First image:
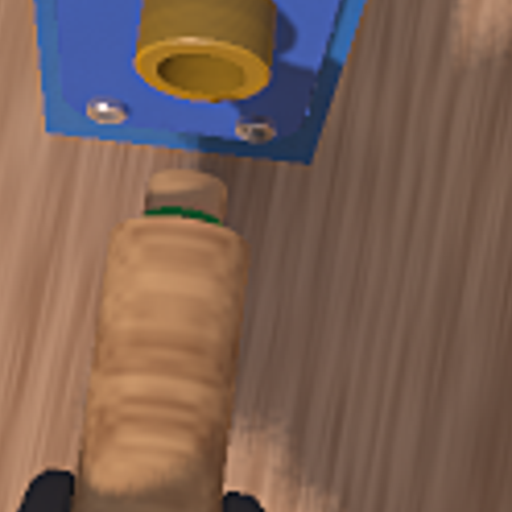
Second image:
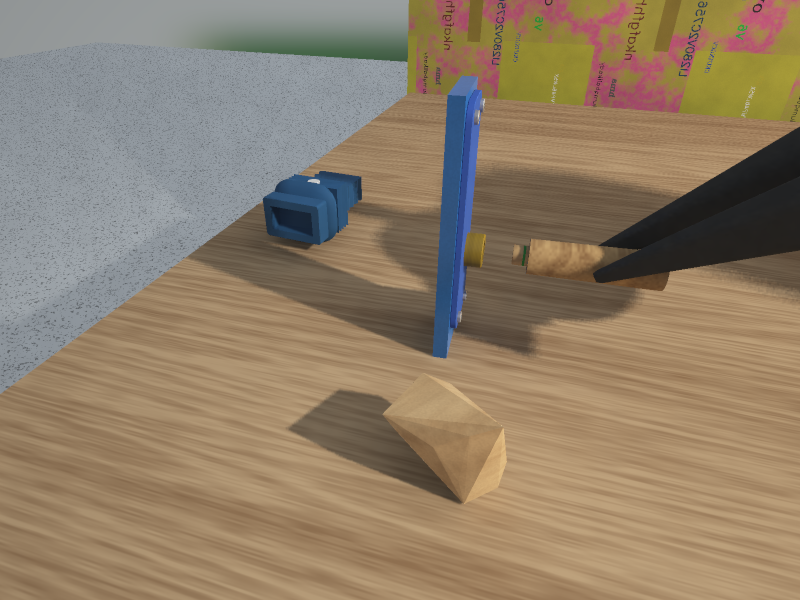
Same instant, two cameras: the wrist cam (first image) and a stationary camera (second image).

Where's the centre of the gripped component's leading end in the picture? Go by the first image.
(187, 183)

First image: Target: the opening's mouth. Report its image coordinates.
(201, 74)

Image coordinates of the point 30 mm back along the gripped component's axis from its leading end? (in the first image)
(149, 478)

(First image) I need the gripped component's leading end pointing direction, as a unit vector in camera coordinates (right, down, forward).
[0.13, -0.98, 0.13]

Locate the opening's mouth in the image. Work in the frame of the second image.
(483, 251)

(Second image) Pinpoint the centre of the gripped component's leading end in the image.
(512, 254)

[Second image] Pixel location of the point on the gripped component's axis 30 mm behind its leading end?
(590, 263)

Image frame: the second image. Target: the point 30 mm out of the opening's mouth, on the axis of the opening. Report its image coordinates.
(560, 260)

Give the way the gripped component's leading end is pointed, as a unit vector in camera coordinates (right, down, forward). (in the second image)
[-0.97, -0.13, 0.19]

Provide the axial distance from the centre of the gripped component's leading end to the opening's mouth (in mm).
11.6 mm

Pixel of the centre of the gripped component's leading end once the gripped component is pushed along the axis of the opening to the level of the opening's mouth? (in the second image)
(483, 251)

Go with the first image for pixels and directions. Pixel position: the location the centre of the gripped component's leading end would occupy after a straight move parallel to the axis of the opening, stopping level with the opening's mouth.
(201, 74)

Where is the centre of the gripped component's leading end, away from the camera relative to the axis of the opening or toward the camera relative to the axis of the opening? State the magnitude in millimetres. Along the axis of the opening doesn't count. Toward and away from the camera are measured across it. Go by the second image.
0.0 mm

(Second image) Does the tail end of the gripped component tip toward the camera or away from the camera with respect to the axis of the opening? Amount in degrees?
0 degrees

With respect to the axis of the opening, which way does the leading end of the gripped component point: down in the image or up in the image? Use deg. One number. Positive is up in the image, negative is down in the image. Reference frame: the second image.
0
